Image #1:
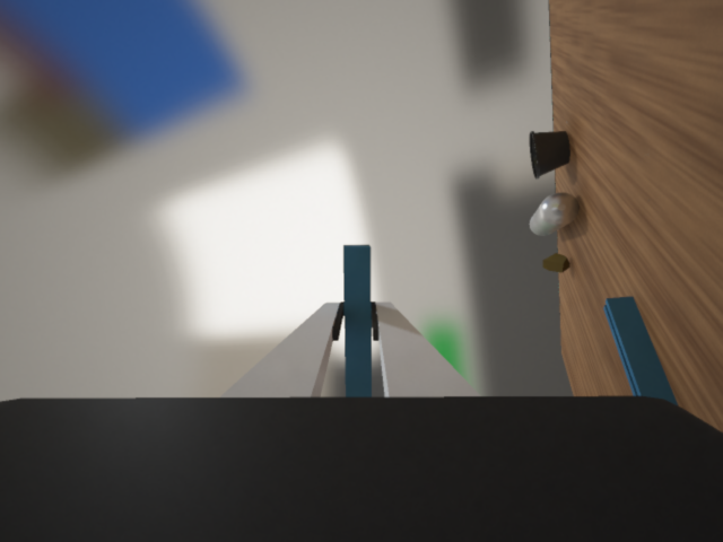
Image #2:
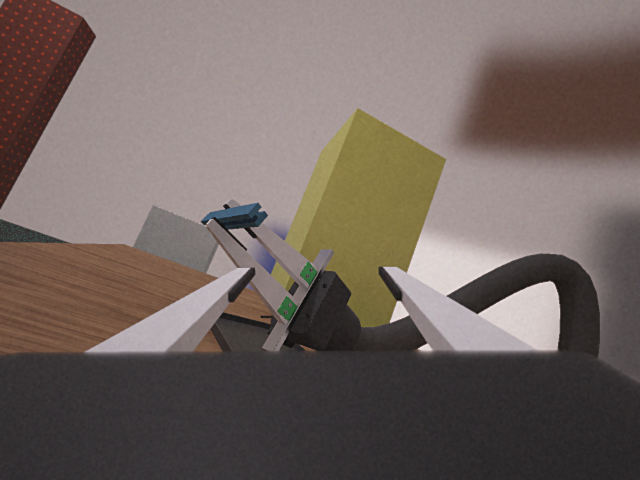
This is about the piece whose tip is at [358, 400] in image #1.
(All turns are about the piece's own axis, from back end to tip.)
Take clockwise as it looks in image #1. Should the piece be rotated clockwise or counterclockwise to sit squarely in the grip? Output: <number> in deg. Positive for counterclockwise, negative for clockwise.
-3

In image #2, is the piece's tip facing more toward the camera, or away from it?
toward

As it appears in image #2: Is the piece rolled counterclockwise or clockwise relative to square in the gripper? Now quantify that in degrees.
clockwise, 3°
